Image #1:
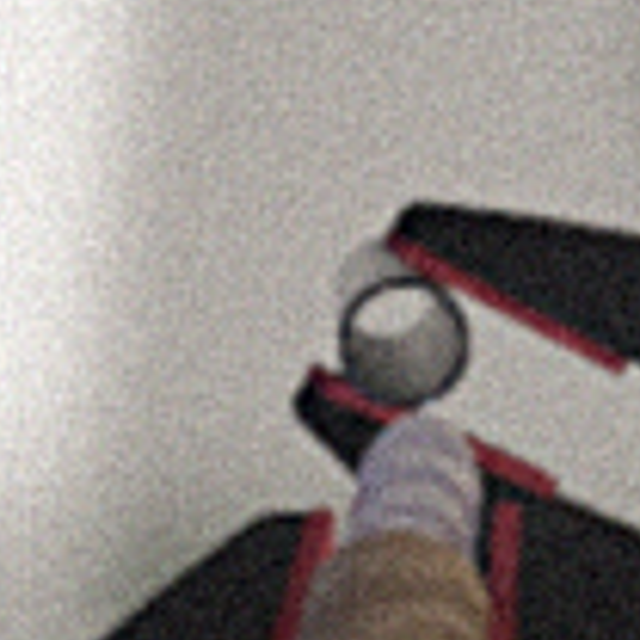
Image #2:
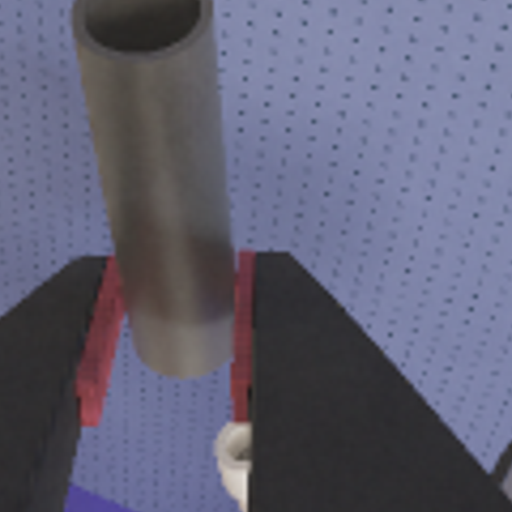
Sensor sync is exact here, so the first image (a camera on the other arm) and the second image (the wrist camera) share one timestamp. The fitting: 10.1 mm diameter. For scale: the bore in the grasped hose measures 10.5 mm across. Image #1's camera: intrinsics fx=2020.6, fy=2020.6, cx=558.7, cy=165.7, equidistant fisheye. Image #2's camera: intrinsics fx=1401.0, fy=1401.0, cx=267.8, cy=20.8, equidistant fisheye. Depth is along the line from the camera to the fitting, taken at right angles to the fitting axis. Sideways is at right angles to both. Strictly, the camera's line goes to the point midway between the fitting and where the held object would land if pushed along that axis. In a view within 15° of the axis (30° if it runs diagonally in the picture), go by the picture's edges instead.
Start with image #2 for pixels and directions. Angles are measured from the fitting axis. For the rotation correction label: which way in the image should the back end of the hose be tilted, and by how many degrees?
Left, 12°

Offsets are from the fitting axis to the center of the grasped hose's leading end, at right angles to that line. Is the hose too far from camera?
Yes

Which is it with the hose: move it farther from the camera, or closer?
Move it closer to the camera, 4.5 mm.
